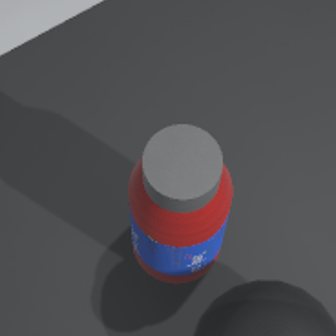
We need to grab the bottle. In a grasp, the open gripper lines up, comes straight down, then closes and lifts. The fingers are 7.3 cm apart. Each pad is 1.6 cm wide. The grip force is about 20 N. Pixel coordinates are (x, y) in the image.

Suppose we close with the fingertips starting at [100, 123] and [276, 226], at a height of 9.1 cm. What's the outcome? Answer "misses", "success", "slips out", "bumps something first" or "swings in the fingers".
success
